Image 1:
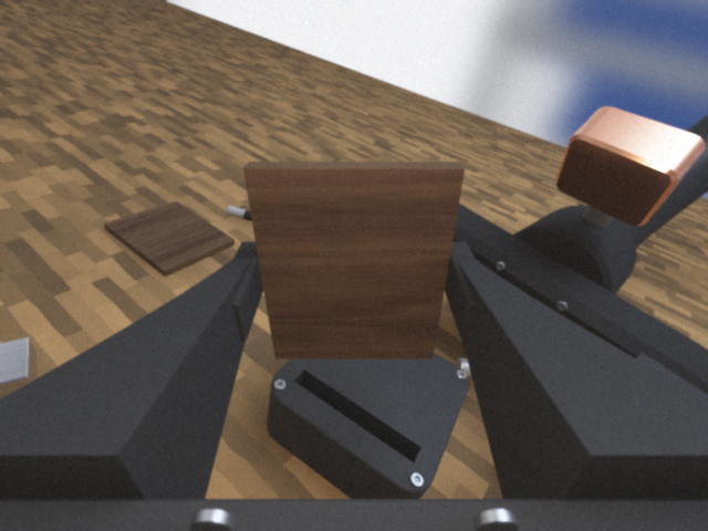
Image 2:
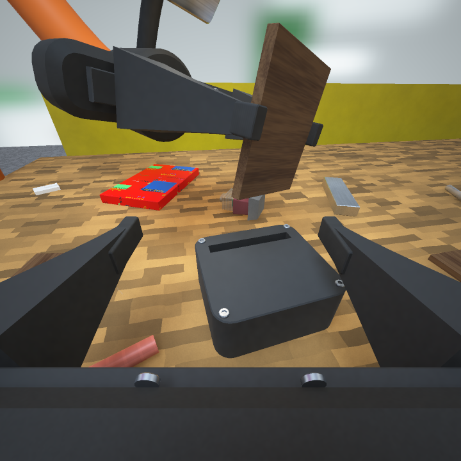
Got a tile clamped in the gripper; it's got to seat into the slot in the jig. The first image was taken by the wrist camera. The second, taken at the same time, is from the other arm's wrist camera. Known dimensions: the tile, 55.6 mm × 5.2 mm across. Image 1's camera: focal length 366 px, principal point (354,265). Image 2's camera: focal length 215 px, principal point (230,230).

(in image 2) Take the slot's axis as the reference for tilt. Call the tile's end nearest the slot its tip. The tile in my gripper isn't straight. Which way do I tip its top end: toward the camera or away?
Toward the camera.
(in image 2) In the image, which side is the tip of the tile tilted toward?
Left
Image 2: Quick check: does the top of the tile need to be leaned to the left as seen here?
Yes.
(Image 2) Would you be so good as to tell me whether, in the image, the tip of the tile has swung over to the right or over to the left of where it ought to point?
It has swung 10° over to the left.
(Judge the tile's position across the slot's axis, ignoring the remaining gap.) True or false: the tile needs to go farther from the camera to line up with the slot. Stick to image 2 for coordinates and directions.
False
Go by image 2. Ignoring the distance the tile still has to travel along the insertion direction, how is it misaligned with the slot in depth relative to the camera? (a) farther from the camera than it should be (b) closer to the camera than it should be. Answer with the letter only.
a
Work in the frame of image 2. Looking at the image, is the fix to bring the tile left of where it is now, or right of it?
The fix is to bring it left.
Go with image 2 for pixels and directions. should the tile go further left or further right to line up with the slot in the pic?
further left
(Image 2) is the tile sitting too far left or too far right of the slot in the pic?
too far right
